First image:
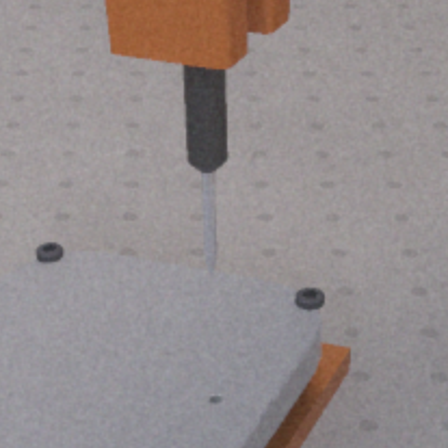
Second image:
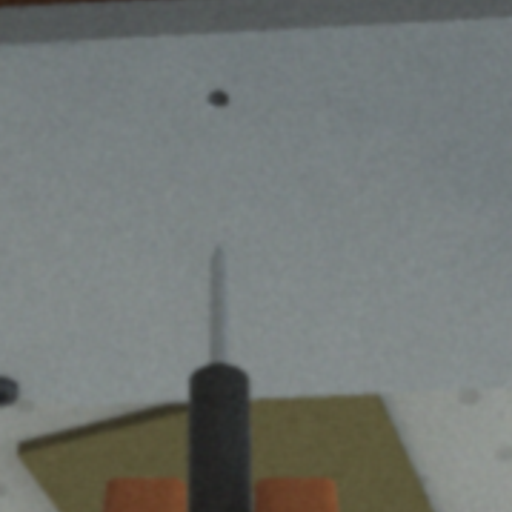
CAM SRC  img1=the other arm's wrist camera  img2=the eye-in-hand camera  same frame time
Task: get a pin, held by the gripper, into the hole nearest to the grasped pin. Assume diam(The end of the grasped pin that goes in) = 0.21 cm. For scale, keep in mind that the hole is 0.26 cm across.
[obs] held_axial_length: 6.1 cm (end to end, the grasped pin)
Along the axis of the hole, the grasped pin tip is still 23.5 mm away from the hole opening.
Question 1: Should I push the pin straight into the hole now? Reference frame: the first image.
Yes. It's lined up and straight, so slide it straight in.
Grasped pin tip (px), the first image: (211, 276)
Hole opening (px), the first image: (215, 398)
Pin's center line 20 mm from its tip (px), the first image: (207, 154)
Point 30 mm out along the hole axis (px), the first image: (210, 238)
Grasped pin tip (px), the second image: (218, 242)
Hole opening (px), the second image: (217, 99)
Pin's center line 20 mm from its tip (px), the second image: (219, 388)
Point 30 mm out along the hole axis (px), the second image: (217, 287)
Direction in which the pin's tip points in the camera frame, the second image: [0.00, -0.75, 0.67]
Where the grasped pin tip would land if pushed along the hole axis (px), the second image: (218, 99)
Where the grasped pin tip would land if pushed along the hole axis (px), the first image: (215, 399)

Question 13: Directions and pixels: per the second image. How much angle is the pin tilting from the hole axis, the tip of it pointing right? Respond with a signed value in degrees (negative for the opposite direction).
0
